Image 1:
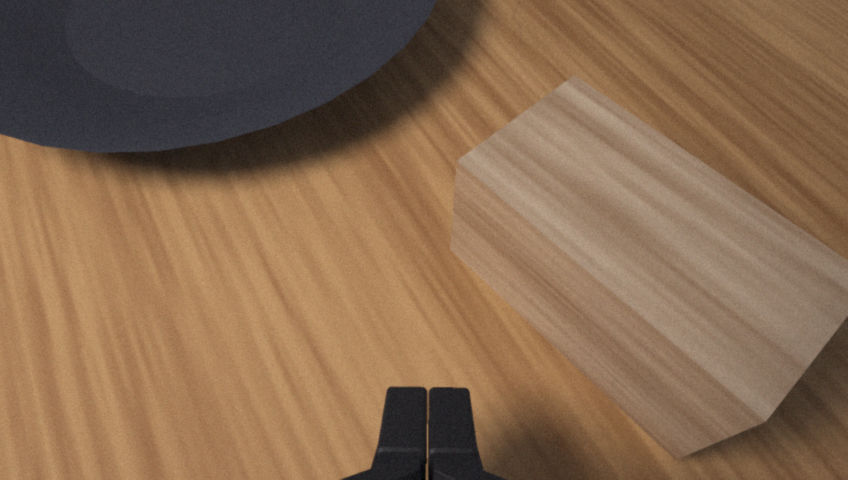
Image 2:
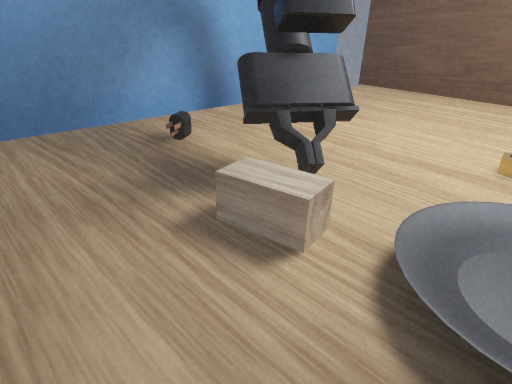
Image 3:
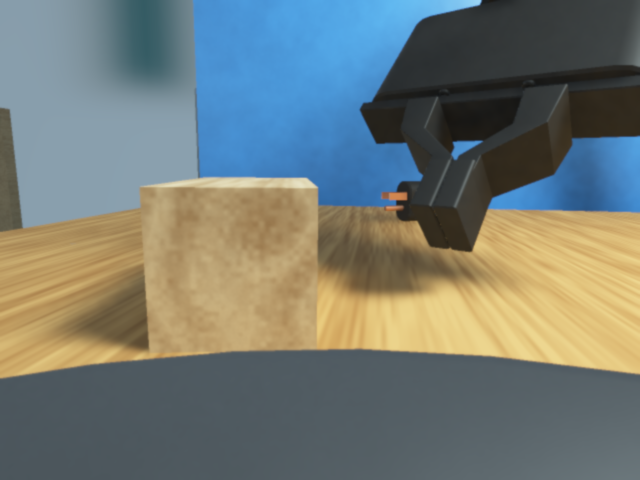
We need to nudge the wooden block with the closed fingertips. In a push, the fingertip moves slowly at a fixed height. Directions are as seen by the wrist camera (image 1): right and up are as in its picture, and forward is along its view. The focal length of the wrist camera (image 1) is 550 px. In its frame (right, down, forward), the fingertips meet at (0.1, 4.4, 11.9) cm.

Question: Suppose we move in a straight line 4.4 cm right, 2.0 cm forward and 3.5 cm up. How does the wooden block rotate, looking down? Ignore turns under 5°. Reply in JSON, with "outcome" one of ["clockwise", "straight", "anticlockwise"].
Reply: {"outcome": "straight"}

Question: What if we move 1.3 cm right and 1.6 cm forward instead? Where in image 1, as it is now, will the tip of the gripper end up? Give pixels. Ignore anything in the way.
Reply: (478, 419)
